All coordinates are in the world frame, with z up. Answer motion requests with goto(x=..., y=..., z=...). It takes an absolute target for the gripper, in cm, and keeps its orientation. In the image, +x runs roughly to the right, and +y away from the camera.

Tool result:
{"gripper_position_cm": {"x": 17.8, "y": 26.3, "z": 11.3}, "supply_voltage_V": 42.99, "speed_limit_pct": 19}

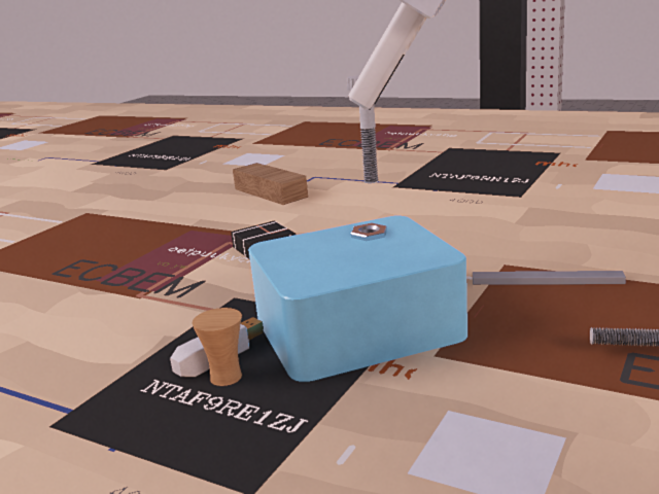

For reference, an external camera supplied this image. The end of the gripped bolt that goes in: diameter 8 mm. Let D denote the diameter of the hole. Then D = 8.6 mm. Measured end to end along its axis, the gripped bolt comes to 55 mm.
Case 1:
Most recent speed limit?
19%

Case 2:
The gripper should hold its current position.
goto(x=17.8, y=26.3, z=11.3)
